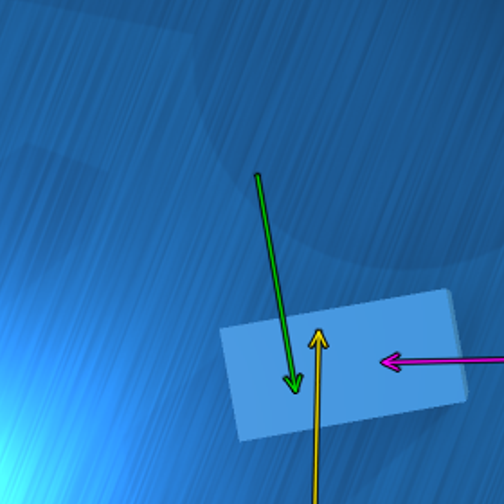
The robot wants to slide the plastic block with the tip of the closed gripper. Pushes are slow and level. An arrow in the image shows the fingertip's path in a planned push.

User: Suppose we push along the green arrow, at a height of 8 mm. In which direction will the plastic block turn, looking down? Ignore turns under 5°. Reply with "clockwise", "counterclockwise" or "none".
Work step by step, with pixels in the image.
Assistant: The push goes from (257, 175) to (295, 391).
In the image, it goes mostly down.
The center of mass is at (351, 362).
The push's line passes left of the center of mass.
Pushing down, left of the center of mass, turns it counterclockwise.
Answer: counterclockwise
